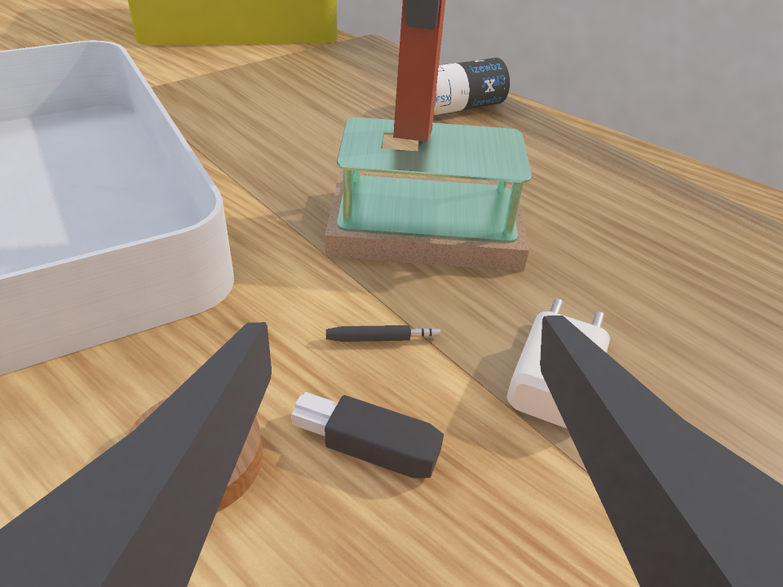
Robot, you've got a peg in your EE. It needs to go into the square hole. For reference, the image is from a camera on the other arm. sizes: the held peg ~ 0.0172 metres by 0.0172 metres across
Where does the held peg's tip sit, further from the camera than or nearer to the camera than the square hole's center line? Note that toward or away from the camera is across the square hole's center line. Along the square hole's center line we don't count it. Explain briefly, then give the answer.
Leading end at (412, 134), square hole at (400, 140)
Gap along the axis ≈ 2.3 mm
Pushed straight in, it lands at (412, 138)
Its miss has a component of 3.4 px further from the camera
Scale that way ≈ 0.93 px/mm
Offset = 3.4 / 0.93 = 3.7 mm
Answer: Further

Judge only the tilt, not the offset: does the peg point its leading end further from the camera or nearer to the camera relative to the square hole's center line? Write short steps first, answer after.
Leading end at (412, 134)
50 mm back along its center line: (422, 28)
If it were straight, that would be at (421, 32)
The difference has a component of 4.9 px further from the camera
At about 0.75 px/mm, that's 4.9 / 0.75 = 6.5 mm
Its upper end leans asin(6.5 / 50) = 7° that way, so its leading end points nearer to the camera
Answer: Nearer

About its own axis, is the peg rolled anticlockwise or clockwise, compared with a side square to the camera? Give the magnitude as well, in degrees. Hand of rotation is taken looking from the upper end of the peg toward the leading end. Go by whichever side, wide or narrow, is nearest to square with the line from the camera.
7 deg clockwise

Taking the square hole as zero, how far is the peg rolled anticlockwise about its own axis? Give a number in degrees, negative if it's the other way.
-8

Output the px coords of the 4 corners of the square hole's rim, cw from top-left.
(384, 131), (418, 133), (417, 150), (382, 148)

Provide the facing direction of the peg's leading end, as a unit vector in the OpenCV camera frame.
[-0.07, 0.83, 0.56]

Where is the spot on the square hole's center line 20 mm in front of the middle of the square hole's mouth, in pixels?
(403, 103)
